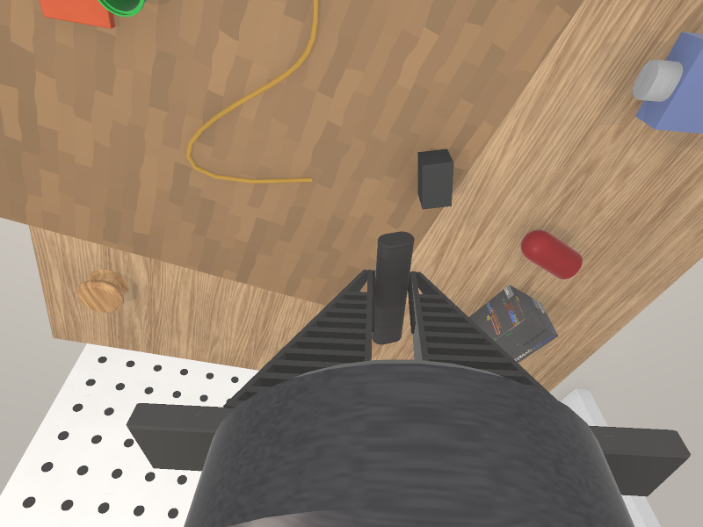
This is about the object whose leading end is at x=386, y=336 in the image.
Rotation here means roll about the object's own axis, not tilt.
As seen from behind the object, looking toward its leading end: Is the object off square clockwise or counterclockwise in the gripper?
Counterclockwise
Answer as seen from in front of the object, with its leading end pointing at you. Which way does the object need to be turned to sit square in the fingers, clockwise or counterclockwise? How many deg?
Counterclockwise, 19°
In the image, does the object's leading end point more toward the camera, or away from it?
Away
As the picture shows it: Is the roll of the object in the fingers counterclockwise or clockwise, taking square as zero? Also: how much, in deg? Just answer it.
Counterclockwise, 19°
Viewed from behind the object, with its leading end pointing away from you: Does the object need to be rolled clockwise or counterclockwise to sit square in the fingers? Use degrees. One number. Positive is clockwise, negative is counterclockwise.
+19
